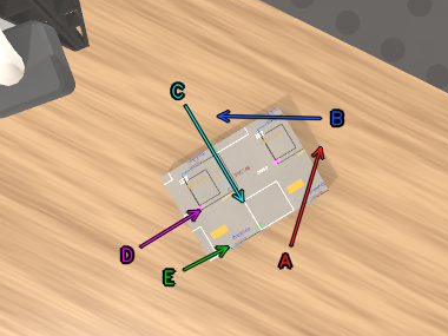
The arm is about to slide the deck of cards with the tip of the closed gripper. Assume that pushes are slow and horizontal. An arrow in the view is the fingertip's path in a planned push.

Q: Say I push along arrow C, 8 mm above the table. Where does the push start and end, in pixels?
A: From (185, 105) to (242, 201)

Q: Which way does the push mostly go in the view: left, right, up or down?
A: down

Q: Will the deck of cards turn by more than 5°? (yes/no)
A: yes
